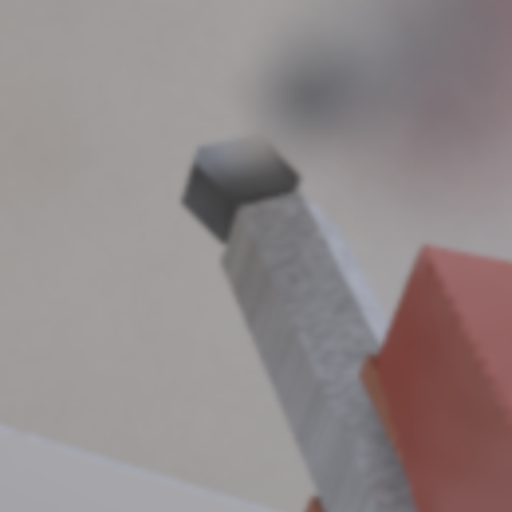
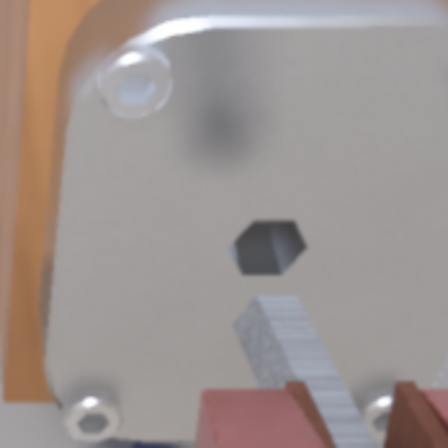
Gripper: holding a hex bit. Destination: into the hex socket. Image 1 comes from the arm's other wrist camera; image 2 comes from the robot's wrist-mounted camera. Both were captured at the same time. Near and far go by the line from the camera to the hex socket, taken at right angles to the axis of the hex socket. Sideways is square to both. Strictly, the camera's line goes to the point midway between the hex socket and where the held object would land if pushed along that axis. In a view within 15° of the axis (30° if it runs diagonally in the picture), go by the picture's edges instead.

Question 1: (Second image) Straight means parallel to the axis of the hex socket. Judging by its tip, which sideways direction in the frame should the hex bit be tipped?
Right
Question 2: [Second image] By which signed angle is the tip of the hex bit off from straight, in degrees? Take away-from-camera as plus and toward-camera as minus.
+15°
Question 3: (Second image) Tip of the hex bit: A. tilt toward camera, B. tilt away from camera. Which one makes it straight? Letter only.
A
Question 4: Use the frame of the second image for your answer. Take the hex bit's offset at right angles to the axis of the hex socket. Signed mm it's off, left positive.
2 mm
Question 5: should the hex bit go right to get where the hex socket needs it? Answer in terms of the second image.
yes
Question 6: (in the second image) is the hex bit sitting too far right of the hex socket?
no
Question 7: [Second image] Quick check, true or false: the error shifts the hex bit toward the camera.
True
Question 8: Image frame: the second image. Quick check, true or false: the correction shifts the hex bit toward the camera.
False
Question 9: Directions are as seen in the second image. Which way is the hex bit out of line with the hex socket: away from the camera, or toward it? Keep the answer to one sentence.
It is out of line toward the camera.
